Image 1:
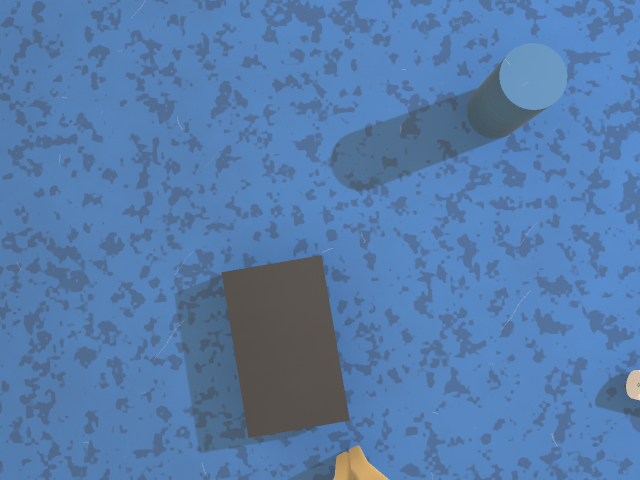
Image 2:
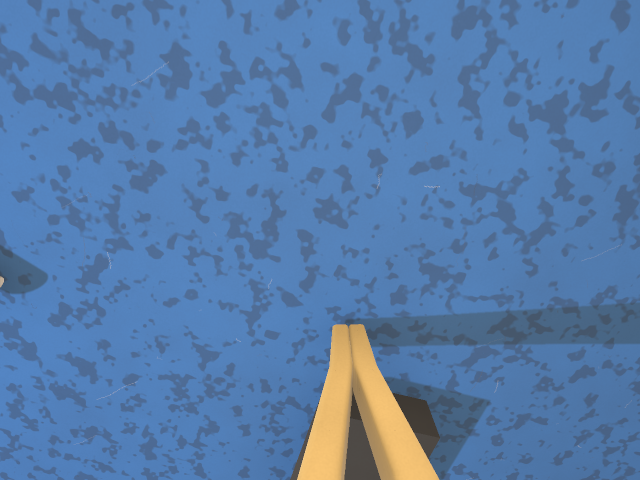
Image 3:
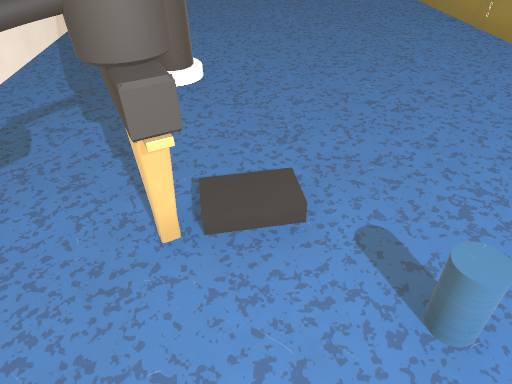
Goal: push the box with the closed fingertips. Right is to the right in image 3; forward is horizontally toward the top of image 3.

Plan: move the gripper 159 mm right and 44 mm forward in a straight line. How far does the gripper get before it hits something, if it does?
About 19 mm
